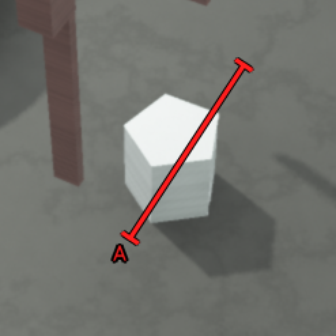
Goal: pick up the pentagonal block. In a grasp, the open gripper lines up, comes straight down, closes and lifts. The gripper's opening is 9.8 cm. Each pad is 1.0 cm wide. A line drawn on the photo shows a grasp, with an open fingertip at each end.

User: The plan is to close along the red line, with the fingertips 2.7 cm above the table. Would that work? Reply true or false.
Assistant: true
